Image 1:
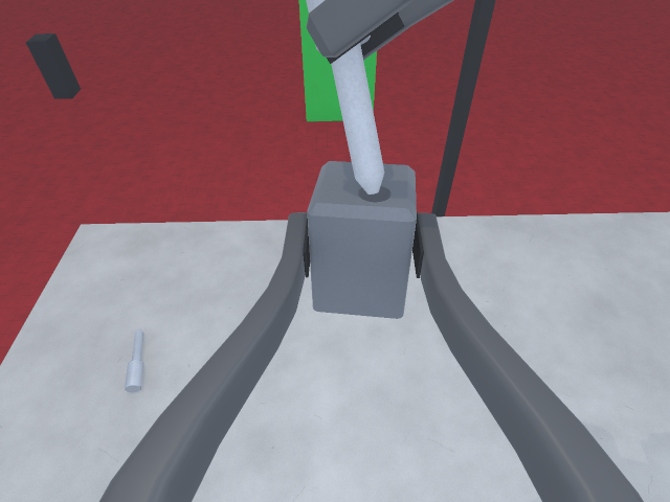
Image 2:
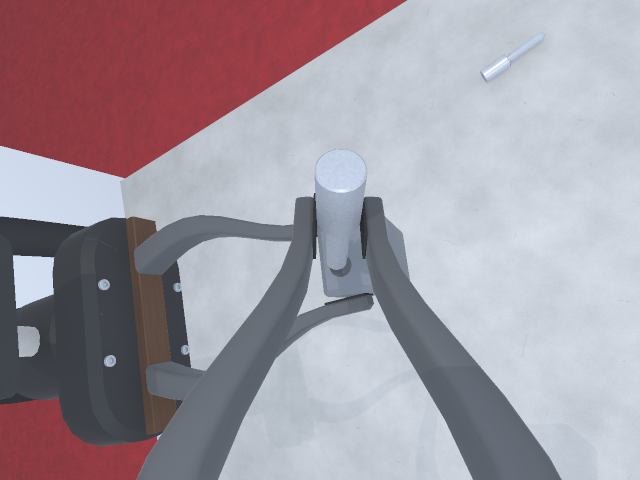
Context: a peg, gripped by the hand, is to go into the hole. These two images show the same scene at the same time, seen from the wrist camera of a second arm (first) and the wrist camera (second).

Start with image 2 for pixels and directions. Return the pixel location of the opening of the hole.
(340, 265)
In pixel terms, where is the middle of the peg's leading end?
(336, 265)
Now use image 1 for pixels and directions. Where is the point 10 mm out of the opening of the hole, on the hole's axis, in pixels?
(376, 155)
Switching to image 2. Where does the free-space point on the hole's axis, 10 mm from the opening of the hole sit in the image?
(330, 262)
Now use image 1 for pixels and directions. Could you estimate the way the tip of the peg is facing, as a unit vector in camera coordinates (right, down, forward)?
[0.21, 0.94, 0.25]
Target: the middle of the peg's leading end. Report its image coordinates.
(373, 193)
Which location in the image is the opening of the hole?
(374, 193)
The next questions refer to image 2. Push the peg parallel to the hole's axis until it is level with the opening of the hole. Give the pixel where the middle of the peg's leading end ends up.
(336, 265)
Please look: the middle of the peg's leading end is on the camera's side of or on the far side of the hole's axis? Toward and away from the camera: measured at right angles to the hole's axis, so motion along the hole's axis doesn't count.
far side
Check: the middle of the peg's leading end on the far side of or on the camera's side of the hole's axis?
far side
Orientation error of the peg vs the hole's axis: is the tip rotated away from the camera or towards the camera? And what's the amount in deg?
away, 14 degrees
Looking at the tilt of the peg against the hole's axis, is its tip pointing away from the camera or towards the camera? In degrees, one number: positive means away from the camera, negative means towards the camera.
+14
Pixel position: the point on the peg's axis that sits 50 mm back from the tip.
(340, 185)
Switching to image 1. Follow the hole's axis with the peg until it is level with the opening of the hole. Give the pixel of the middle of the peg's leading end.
(373, 195)
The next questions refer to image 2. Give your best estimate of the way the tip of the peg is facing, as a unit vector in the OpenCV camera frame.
[0.01, 0.44, 0.90]
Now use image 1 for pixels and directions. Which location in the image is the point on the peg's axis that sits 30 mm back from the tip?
(347, 62)
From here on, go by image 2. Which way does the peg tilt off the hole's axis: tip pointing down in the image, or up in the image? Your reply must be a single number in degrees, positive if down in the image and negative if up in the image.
+22
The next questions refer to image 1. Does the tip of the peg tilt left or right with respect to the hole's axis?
right
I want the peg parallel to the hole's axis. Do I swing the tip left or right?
left
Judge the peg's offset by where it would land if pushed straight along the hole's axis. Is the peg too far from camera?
No
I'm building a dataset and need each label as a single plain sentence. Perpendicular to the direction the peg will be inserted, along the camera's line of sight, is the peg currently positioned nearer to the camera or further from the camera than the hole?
It is positioned nearer to the camera.
